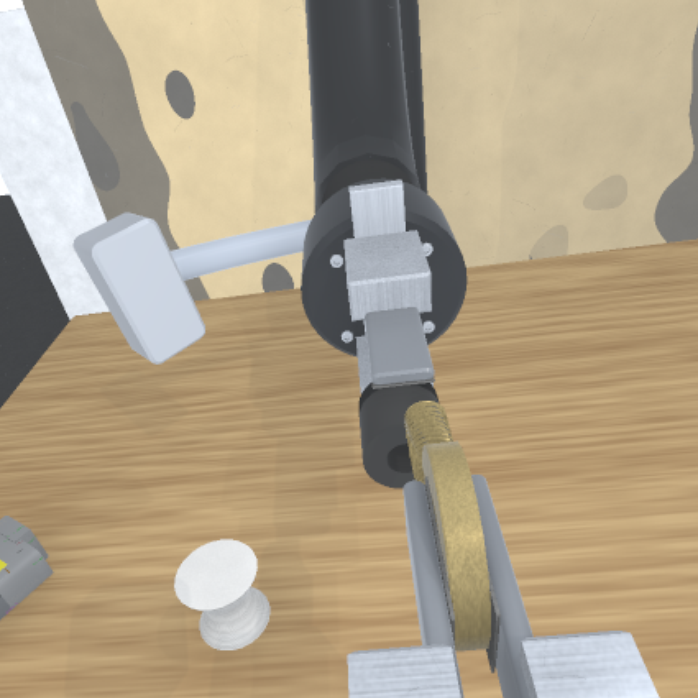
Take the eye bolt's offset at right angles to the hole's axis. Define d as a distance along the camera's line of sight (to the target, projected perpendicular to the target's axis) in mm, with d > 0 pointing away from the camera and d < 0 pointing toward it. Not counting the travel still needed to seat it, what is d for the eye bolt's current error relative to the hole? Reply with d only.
-22

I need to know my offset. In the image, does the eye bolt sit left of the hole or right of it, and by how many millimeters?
Right of it, 6 mm

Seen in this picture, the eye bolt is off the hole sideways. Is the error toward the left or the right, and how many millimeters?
Toward the right, 6 mm
